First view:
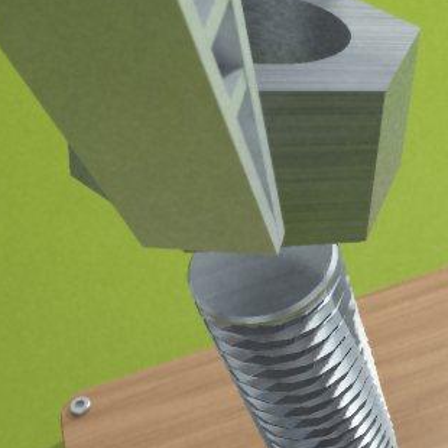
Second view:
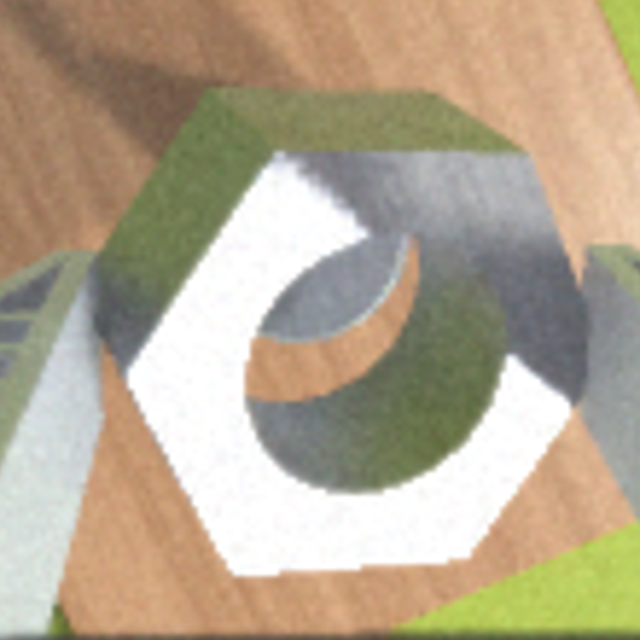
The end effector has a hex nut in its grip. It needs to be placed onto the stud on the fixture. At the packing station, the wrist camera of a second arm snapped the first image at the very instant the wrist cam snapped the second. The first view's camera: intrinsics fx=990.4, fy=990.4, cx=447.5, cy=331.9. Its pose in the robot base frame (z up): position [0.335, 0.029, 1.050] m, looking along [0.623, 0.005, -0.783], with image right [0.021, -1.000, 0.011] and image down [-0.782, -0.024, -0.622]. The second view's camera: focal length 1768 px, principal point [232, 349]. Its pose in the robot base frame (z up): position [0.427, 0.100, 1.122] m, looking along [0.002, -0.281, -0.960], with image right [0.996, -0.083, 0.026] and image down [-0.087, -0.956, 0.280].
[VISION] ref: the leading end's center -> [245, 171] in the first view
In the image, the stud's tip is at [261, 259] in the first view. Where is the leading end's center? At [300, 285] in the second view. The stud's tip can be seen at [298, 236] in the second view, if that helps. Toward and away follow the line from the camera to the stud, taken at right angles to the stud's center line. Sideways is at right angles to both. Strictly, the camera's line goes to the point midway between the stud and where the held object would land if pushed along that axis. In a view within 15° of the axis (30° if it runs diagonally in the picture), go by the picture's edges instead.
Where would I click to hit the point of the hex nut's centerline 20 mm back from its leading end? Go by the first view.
[251, 27]

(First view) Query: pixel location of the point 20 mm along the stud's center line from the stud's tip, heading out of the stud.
[222, 162]

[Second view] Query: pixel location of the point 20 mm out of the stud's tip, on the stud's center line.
[300, 259]

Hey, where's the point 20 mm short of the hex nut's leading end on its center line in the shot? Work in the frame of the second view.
[376, 367]

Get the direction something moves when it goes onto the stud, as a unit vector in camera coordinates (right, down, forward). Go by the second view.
[0.03, -0.17, 0.98]

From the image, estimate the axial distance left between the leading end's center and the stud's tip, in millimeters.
18.4 mm

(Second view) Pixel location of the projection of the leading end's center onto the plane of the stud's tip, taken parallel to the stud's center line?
[298, 261]

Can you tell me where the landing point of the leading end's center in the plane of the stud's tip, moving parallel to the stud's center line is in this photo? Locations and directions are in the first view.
[278, 259]

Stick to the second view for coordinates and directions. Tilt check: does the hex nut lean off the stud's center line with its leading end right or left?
Left

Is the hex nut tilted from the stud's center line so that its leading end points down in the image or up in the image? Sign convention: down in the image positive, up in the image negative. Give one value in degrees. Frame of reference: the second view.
-13

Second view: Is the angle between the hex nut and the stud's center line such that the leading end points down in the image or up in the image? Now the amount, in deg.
Up, 13 degrees

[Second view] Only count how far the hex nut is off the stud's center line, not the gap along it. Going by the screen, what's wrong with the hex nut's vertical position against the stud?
It's low

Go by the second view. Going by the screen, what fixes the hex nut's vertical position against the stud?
Bring it higher

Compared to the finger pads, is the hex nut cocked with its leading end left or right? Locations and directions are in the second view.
Left

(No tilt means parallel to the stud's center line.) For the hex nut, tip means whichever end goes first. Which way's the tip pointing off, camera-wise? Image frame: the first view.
Toward the camera.

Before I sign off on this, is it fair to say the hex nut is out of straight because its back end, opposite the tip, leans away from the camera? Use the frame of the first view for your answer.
Yes
